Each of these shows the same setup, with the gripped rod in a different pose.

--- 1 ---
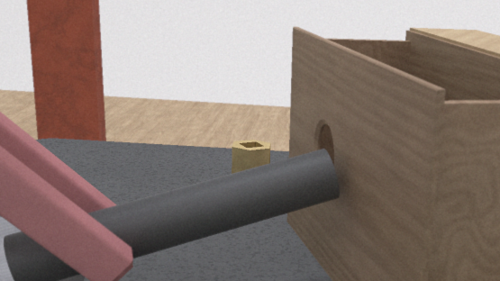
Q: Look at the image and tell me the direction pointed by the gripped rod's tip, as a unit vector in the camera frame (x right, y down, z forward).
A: [0.92, -0.28, 0.28]

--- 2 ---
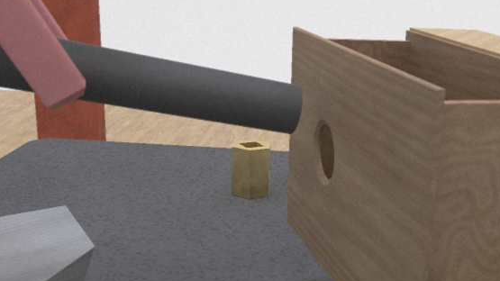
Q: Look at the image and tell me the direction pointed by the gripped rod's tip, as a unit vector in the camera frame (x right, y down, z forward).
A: [0.88, 0.12, 0.46]

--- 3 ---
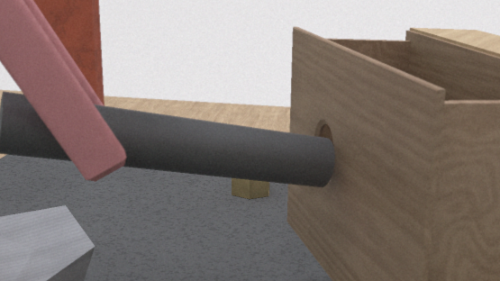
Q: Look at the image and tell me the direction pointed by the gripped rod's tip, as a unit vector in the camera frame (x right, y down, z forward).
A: [0.85, 0.09, 0.52]

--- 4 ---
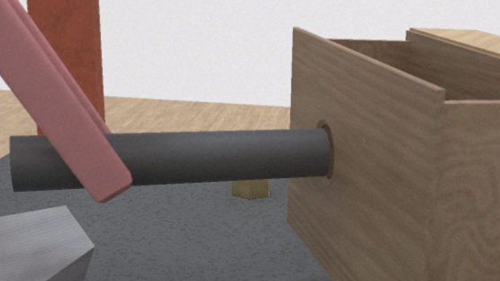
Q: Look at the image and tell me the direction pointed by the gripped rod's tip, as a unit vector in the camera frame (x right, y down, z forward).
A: [0.91, -0.06, 0.40]

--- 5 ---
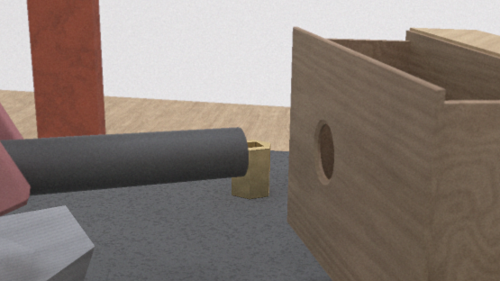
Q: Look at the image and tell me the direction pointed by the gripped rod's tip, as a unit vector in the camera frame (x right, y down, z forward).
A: [0.86, -0.10, 0.50]

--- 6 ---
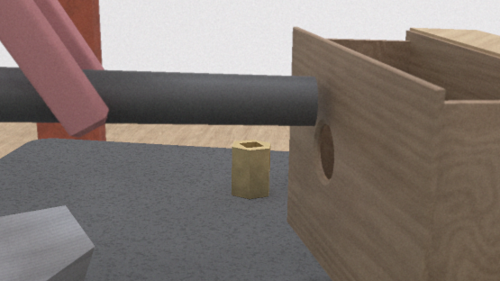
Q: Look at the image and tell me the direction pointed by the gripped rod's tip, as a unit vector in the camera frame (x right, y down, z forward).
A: [0.96, -0.01, 0.27]
